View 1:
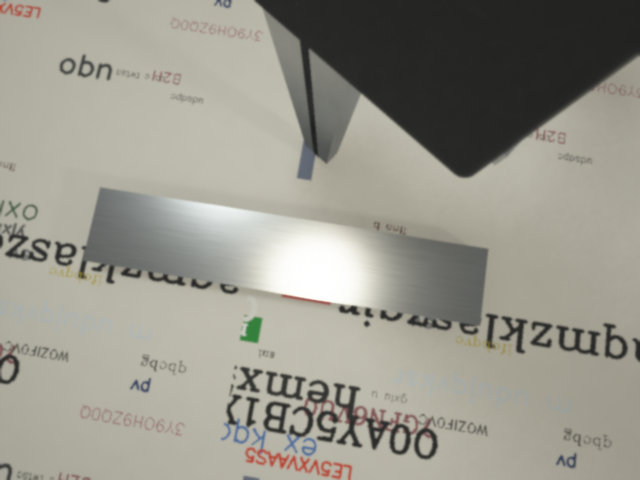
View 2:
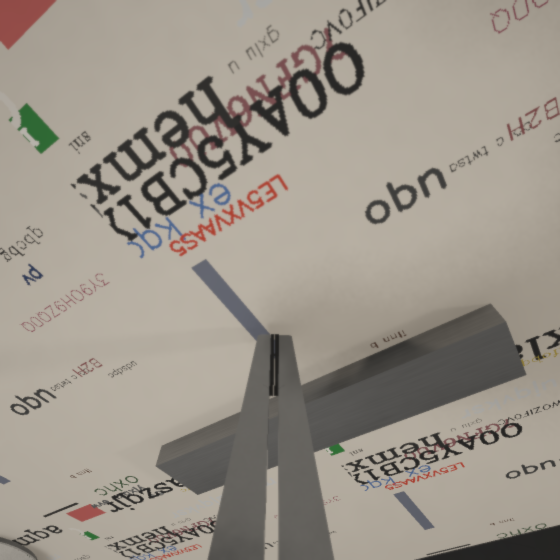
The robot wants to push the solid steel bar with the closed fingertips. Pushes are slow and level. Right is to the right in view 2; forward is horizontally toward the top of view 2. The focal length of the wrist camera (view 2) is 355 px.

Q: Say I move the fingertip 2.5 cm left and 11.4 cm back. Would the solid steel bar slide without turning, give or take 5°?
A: No

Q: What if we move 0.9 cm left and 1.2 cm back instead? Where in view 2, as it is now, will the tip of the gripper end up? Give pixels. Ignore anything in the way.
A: (254, 359)

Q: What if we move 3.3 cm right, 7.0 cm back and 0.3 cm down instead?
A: (336, 432)

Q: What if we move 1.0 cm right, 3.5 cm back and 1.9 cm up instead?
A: (296, 428)

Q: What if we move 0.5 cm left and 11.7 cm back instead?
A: (268, 483)

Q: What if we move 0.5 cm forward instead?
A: (274, 331)
